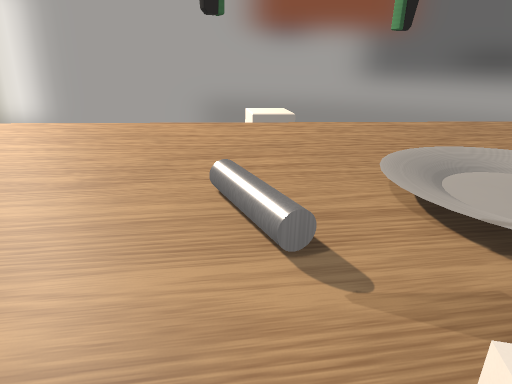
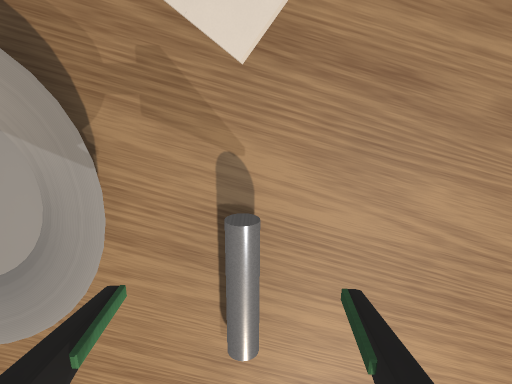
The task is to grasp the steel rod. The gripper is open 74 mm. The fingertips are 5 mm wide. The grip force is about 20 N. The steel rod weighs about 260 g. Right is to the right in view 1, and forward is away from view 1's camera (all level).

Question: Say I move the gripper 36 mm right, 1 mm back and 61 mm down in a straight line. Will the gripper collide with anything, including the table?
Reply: No.
